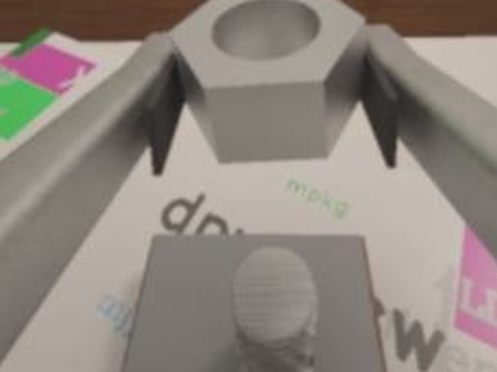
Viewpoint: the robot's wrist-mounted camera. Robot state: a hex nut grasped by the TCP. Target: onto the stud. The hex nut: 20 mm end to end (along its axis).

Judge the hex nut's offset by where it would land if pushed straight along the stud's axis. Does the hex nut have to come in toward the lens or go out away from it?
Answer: in
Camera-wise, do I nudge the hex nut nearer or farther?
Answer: nearer
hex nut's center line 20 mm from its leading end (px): [265, 27]
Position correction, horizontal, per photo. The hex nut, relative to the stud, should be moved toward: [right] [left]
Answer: Left
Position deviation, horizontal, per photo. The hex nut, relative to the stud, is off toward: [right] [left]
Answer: Right
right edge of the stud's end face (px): [313, 287]
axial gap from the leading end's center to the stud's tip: 55.9 mm
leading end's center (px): [273, 95]
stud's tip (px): [273, 288]
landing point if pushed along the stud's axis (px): [278, 228]
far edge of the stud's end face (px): [271, 246]
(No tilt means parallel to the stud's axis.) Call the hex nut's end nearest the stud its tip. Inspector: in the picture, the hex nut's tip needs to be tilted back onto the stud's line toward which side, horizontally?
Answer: Left
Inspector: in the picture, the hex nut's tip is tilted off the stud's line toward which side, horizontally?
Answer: Right
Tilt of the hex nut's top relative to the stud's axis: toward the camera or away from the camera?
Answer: away
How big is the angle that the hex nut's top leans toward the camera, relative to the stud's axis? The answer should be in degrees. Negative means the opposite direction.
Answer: -4
